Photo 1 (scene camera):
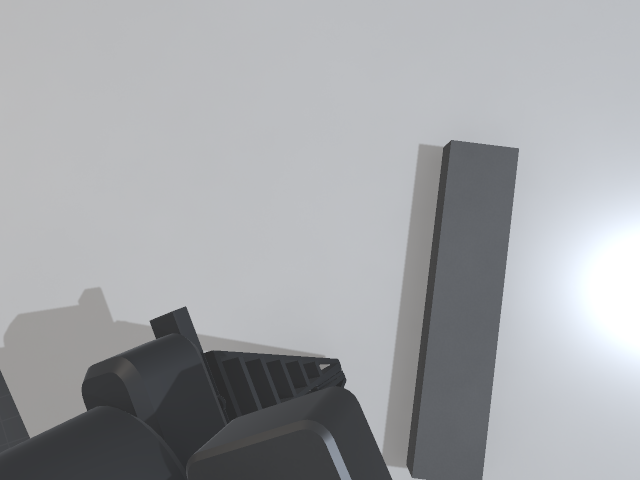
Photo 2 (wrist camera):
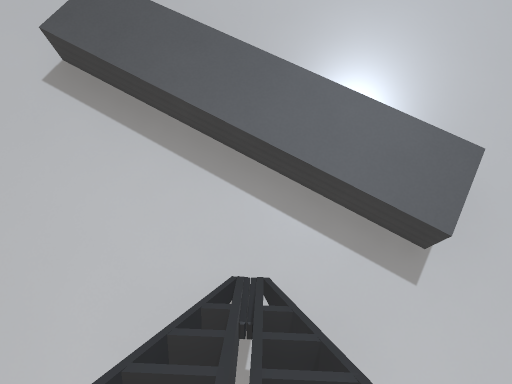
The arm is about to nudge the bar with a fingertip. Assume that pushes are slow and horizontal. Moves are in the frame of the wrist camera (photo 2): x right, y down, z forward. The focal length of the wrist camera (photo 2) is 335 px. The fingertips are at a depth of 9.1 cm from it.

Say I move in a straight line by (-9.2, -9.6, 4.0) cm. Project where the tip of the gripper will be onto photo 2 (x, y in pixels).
(19, 10)

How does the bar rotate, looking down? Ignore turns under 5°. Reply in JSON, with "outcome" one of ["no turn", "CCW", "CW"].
{"outcome": "no turn"}

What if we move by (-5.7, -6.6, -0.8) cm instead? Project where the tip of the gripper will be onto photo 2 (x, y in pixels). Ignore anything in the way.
(20, 28)

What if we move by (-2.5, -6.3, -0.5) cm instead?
(155, 46)
